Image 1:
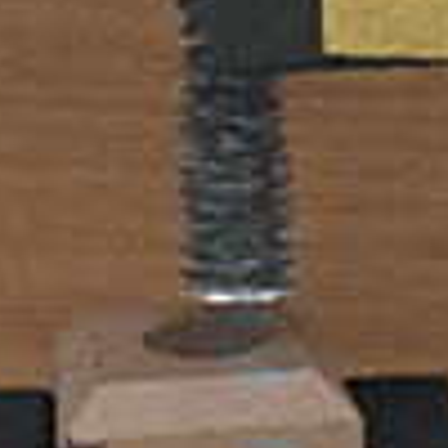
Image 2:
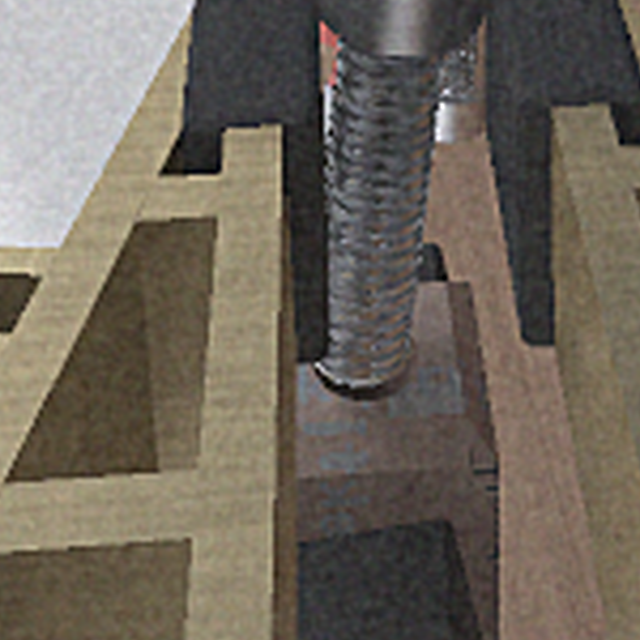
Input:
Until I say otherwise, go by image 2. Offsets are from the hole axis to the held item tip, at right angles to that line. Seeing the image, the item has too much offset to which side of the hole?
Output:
The left

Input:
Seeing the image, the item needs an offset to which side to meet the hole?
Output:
The right

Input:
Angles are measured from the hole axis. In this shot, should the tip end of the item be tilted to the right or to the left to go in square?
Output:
It should be tilted to the right.

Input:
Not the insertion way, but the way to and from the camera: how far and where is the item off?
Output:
2.2 mm too close to the camera

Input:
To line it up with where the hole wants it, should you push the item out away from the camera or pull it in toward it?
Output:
Push out
